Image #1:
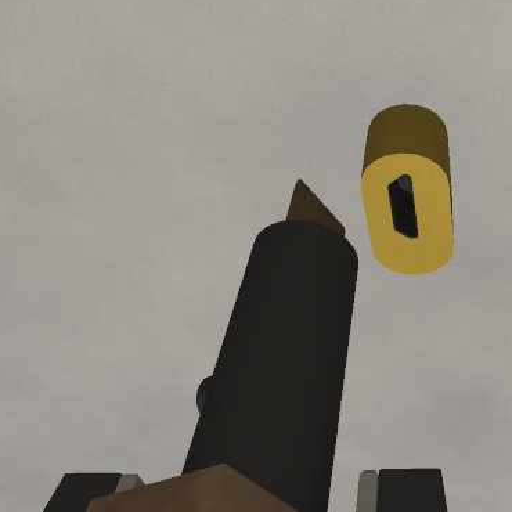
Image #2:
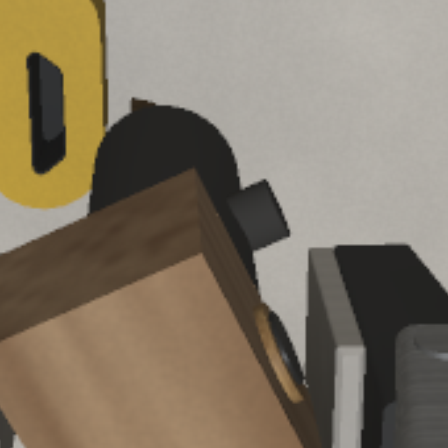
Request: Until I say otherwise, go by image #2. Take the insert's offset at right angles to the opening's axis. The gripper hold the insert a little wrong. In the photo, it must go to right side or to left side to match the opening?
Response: Left side
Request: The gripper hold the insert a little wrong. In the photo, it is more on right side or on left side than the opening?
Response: Right side
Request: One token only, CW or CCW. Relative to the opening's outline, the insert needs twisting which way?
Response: CW
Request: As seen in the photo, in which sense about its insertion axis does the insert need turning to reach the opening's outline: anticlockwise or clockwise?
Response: clockwise
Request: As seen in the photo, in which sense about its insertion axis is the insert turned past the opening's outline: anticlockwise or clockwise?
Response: anticlockwise
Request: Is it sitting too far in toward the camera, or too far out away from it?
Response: Too far out away from it
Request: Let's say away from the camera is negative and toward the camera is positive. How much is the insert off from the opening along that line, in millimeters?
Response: -1.3 mm
